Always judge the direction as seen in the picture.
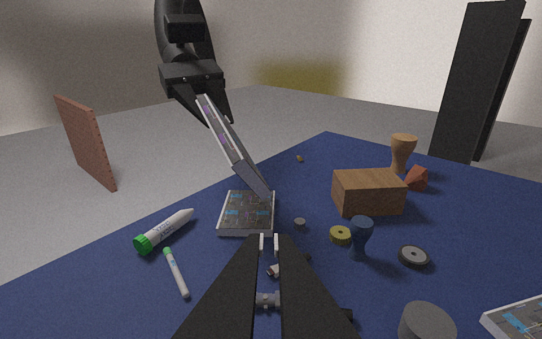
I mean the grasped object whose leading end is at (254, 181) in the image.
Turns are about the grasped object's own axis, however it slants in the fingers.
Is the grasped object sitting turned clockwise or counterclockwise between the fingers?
counterclockwise
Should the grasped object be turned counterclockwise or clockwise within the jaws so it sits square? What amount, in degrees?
30° clockwise
